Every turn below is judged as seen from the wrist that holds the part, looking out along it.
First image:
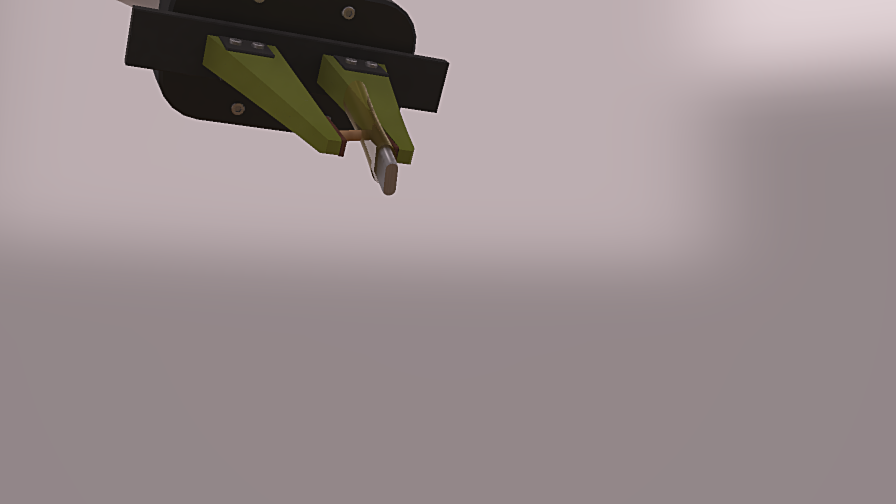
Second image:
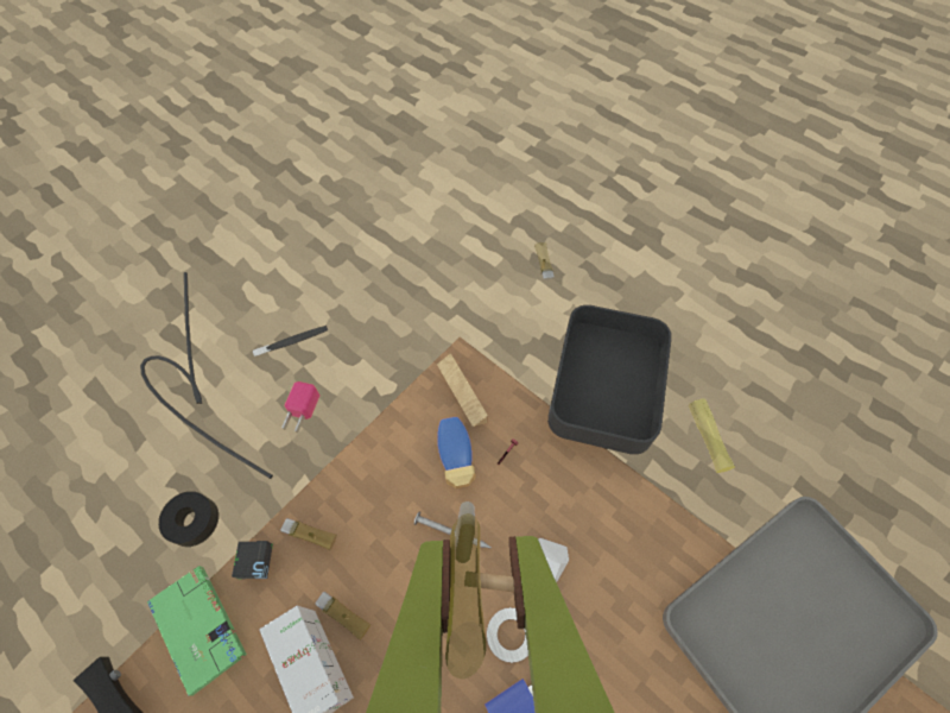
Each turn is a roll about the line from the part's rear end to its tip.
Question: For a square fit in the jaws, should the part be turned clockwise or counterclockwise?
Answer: counterclockwise

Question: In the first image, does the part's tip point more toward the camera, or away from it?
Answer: toward
